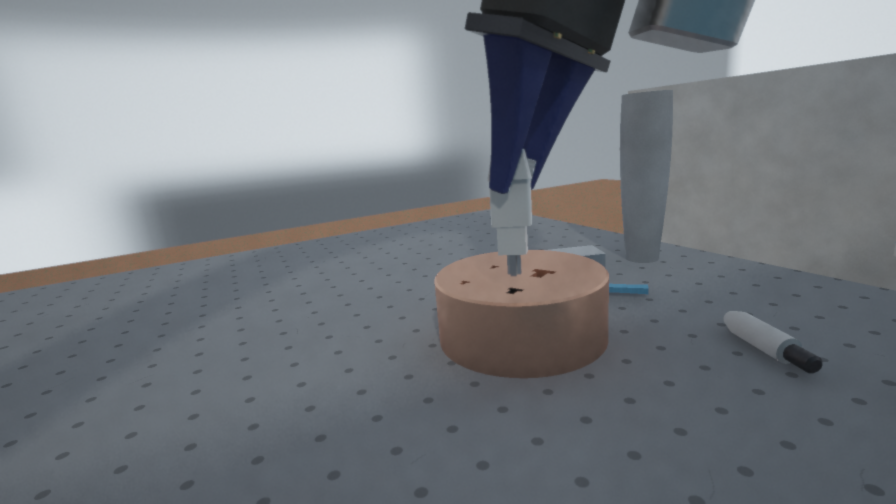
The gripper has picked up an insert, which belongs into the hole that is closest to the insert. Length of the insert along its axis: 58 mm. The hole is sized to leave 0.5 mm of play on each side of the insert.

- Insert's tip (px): (514, 275)
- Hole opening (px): (513, 291)
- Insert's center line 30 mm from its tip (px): (511, 212)
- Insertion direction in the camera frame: [0.08, 0.96, 0.26]
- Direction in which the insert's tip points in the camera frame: [0.07, 0.99, 0.16]
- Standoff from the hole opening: 9.2 mm
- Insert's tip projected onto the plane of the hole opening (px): (515, 293)

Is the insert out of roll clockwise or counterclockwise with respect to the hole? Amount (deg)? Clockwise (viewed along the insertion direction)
Can't tell exactly from this view: probably between 8° counterclockwise and 42° counterclockwise. I'd look again from closer, or from another side.

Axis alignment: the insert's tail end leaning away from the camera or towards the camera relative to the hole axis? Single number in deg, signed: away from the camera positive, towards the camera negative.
6

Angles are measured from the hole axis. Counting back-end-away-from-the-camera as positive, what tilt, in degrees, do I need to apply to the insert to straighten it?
-6 degrees
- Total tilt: 6°
